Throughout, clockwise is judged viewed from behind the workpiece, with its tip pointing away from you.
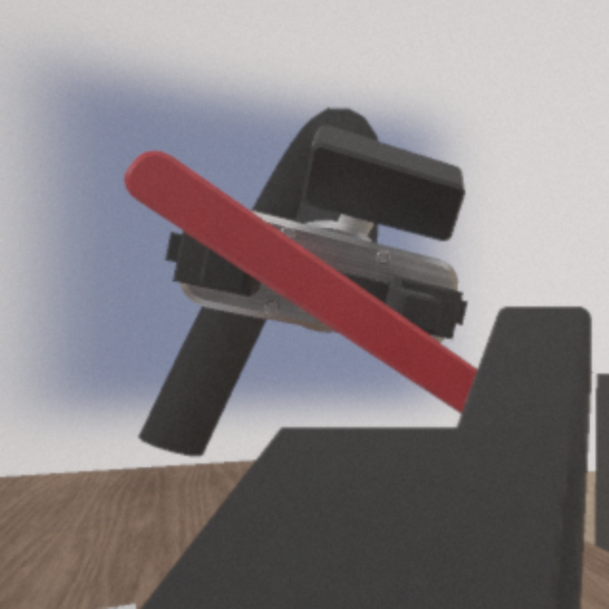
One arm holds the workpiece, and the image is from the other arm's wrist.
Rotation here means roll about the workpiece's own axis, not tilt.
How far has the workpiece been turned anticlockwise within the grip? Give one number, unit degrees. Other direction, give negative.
23

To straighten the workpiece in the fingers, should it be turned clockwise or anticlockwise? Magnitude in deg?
Clockwise, 23°

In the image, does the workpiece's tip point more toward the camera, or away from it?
Toward
